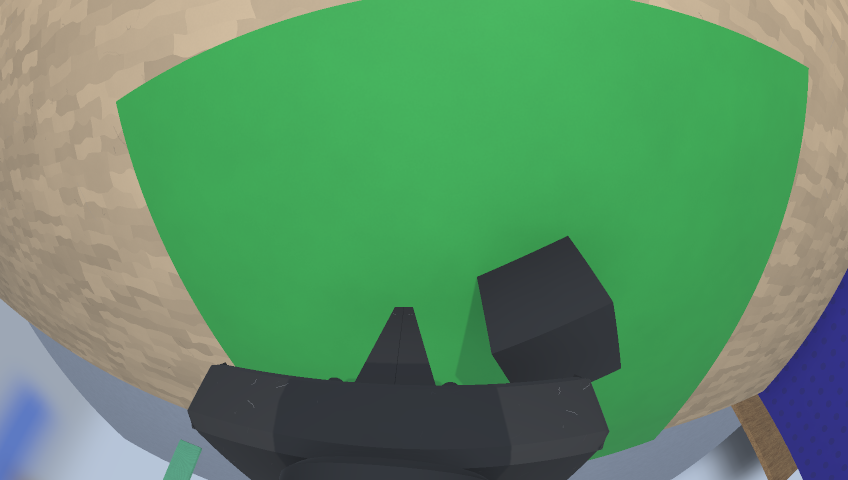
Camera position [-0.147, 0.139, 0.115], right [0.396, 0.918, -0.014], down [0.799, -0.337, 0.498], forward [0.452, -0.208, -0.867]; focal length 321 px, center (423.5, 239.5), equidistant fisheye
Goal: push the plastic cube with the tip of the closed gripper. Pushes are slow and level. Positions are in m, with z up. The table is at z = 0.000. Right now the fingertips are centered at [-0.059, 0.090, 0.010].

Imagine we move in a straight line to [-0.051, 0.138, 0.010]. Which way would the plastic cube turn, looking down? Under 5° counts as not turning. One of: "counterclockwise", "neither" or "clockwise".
clockwise

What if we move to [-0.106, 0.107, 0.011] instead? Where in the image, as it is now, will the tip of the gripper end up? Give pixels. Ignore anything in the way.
[391, 217]

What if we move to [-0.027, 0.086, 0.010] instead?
[424, 360]

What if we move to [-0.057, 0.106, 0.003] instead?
[440, 299]
